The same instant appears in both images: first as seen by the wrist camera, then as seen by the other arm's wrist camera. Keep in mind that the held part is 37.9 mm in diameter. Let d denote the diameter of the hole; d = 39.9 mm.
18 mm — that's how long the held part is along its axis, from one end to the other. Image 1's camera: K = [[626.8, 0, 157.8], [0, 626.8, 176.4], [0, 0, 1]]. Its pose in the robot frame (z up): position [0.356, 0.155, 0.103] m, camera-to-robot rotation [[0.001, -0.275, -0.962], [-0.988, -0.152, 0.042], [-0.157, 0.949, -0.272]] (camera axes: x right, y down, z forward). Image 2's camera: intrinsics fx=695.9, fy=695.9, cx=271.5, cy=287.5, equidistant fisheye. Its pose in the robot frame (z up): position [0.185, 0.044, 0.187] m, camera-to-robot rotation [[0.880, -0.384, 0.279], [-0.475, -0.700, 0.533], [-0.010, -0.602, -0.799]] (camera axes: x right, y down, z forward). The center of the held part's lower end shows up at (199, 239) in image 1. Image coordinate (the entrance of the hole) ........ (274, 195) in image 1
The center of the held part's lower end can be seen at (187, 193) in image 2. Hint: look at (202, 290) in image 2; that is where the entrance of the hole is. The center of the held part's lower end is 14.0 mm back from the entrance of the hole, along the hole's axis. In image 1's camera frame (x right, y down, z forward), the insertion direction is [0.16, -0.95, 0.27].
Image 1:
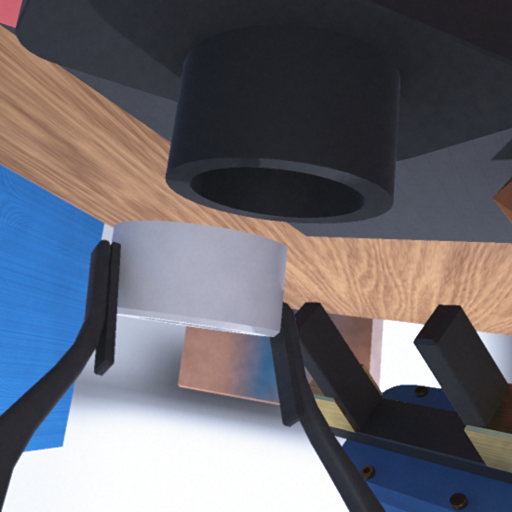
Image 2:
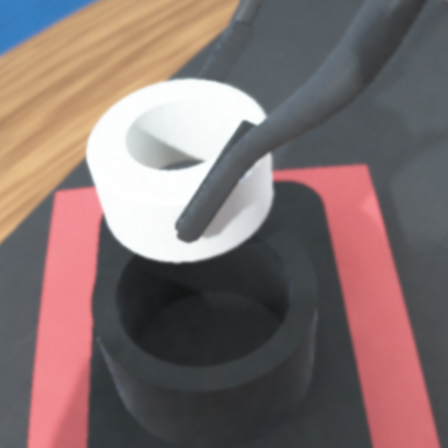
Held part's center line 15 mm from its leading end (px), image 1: (190, 308)
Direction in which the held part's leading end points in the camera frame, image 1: [0.14, -0.96, 0.24]
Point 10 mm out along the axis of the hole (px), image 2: (198, 262)
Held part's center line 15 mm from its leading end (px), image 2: (179, 145)
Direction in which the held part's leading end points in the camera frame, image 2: [0.03, 0.57, 0.82]
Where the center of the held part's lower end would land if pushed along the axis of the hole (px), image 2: (193, 235)
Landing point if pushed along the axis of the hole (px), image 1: (208, 178)
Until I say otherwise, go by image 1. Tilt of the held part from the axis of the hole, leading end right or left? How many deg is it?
Left, 1°
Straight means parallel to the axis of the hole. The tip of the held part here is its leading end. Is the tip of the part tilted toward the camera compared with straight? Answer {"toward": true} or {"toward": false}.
{"toward": true}
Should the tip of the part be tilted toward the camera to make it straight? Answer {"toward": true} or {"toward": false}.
{"toward": false}
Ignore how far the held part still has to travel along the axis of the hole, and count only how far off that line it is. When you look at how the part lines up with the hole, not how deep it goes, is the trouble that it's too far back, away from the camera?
No
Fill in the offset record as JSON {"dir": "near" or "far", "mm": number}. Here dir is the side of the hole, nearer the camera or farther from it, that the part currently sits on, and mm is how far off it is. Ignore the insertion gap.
{"dir": "near", "mm": 6.5}
